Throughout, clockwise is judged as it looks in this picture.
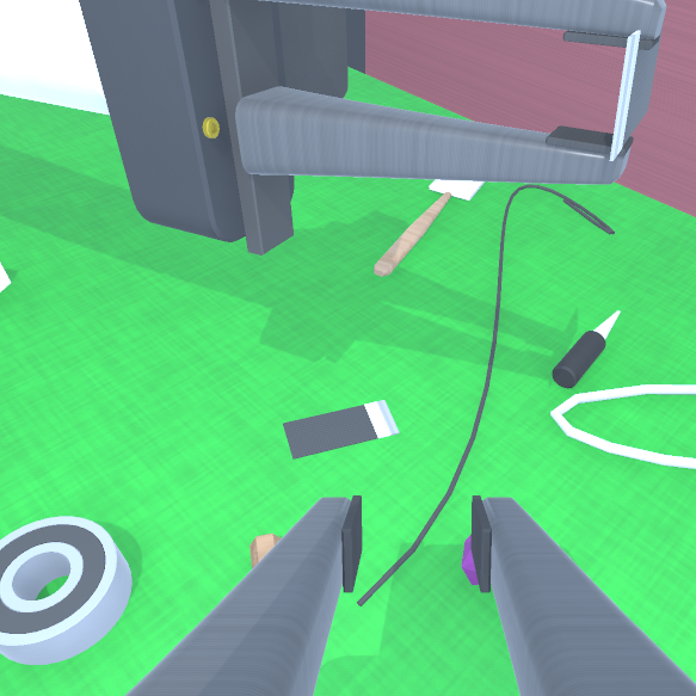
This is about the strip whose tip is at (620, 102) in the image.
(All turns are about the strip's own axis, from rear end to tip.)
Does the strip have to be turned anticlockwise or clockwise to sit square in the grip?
clockwise

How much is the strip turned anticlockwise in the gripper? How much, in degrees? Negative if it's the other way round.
5
